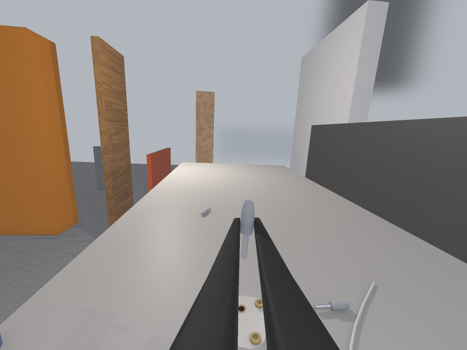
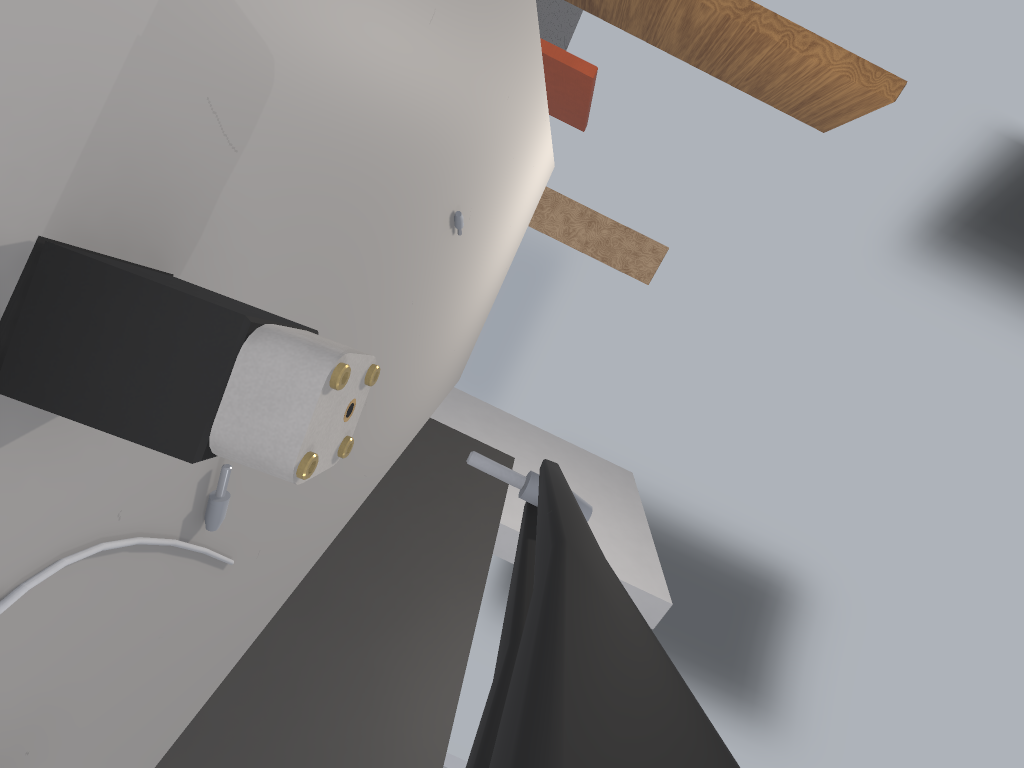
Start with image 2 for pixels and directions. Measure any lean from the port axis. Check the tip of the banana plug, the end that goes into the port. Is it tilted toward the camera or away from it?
Toward the camera
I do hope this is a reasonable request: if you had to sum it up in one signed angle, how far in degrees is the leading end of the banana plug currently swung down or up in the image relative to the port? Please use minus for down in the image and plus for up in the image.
+6°
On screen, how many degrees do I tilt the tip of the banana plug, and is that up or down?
6°, down
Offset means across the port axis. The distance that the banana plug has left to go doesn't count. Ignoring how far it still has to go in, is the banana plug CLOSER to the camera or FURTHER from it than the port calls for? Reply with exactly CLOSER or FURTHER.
FURTHER
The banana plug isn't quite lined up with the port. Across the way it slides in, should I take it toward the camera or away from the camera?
toward
